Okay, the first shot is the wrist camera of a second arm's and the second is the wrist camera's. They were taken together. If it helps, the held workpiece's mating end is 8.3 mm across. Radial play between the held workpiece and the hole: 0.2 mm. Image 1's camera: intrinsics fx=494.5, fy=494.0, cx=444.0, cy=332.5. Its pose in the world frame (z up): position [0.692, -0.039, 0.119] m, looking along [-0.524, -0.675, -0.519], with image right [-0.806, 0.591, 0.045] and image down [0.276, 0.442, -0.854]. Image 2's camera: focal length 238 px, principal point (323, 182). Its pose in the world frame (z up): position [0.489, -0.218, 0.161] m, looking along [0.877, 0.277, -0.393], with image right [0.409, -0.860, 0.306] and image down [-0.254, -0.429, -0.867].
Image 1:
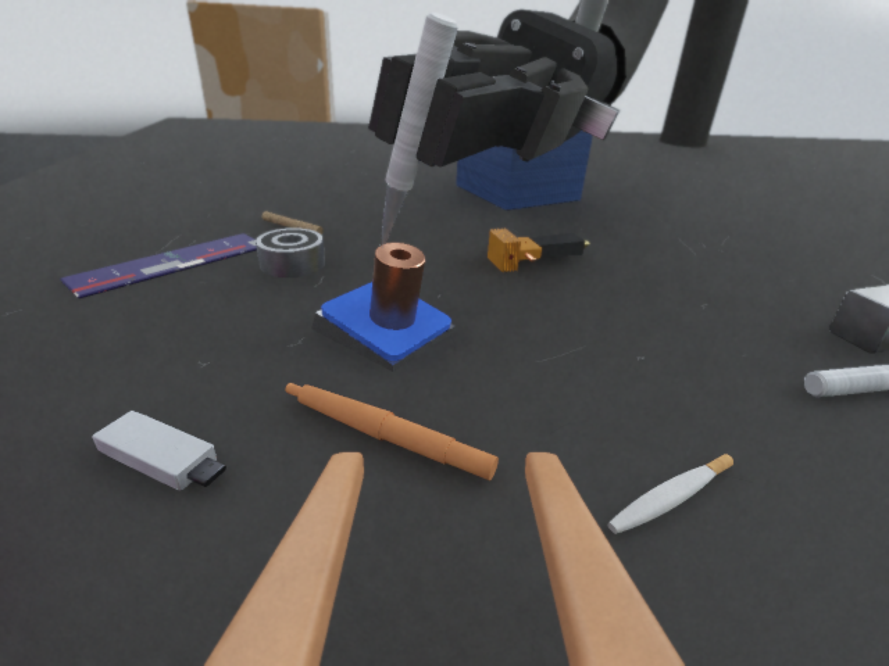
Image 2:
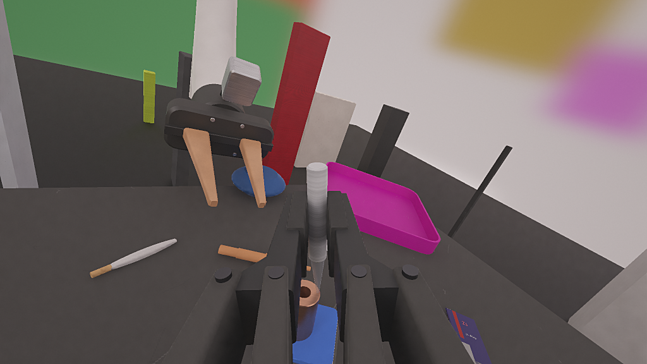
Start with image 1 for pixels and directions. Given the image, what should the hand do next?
Swing the held workpiece's back end 7.8 degrees to the left and 4.0 degrees further from the camera, pivoting on its tip. Shift the held workpiece 7.7 mm to the right and 3.7 mm nearer to the camera. Then guide it straight in.
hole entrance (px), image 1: (400, 254)
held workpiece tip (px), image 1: (382, 246)
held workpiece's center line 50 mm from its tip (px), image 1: (414, 124)
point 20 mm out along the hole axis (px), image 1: (406, 207)
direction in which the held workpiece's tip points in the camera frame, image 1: [-0.30, 0.72, 0.62]
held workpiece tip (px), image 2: (317, 292)
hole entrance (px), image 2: (303, 292)
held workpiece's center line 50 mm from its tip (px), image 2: (317, 223)
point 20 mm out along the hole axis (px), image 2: (308, 266)
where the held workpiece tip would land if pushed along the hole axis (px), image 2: (317, 292)
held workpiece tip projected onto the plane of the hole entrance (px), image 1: (381, 247)
